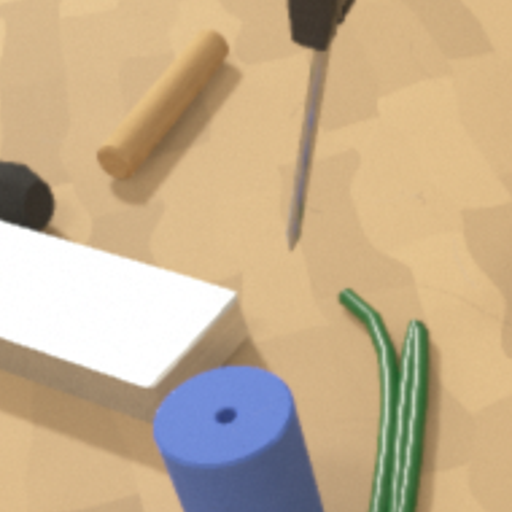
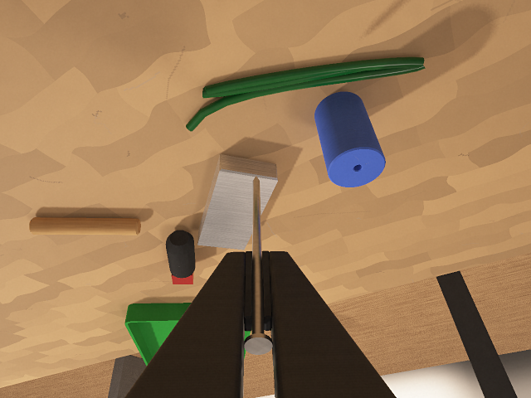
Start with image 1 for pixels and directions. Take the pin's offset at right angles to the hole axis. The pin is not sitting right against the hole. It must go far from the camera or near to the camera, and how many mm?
Near to the camera, by 37 mm.
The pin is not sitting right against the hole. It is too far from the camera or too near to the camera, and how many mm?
Too far from the camera, by 37 mm.
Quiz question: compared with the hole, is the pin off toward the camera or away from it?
Away from it
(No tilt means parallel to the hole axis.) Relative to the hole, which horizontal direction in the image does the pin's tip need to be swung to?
Right
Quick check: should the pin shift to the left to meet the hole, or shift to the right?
It should shift to the left.
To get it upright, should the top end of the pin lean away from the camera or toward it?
away
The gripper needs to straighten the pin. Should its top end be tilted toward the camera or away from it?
away
